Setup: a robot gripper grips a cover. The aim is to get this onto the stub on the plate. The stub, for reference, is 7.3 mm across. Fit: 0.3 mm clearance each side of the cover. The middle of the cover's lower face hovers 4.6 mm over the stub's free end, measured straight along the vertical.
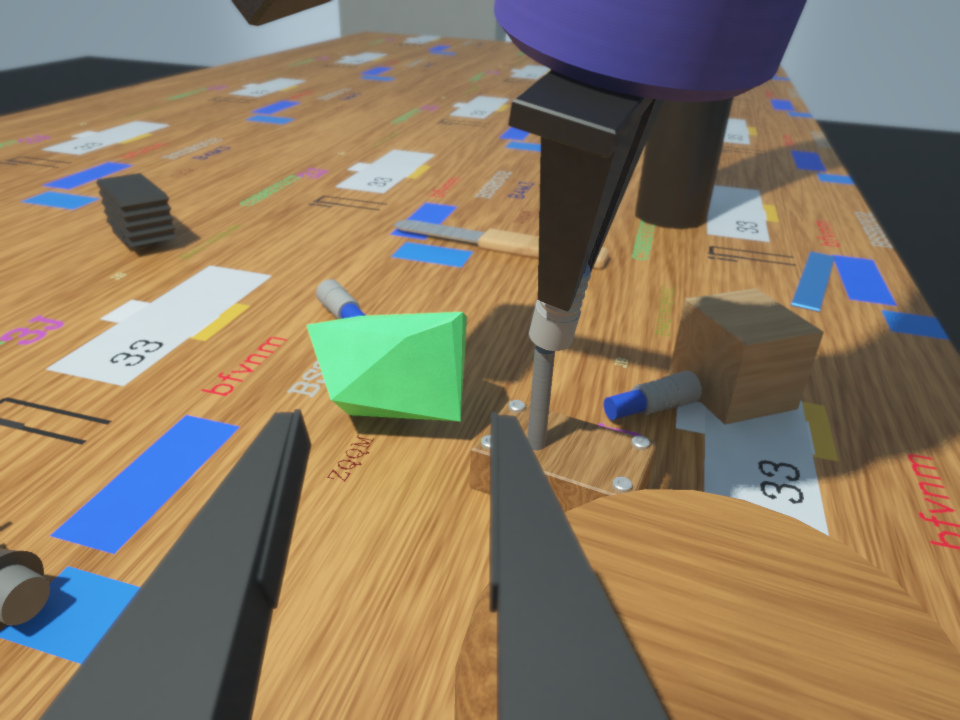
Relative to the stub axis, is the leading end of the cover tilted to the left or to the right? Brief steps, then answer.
Leading end at [550, 336]
10 mm back along its center line: [556, 314]
If it were straight, that would be at [553, 311]
The difference has a component of 3.8 px to the right
At about 2.94 px/mm, that's 3.8 / 2.94 = 1.3 mm
Its upper end leans asin(1.3 / 10) = 7° that way, so its leading end points to the left
Final answer: left
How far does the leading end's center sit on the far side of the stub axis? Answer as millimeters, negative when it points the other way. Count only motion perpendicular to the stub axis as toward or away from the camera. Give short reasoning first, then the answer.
Leading end at [550, 336], stub at [545, 349]
Gap along the axis ≈ 4.6 mm
Pushed straight on, it lands at [549, 348]
Its miss has a component of 1.3 px further from the camera
Scale that way ≈ 1.43 px/mm
Offset = 1.3 / 1.43 = 0.9 mm
Final answer: 0.9
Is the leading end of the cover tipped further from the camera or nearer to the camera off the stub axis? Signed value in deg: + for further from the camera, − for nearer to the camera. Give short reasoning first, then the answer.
If it were straight, the cover would be seen about 61° from end-on
It's seen about 51° from end-on
Its upper end leans 61 - 51 = 10° nearer to the camera, so its leading end points further from the camera
Final answer: 10
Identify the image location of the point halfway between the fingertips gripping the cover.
[563, 291]
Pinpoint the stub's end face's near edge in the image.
[544, 354]
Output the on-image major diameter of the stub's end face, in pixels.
21 px
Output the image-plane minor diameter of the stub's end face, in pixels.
10 px
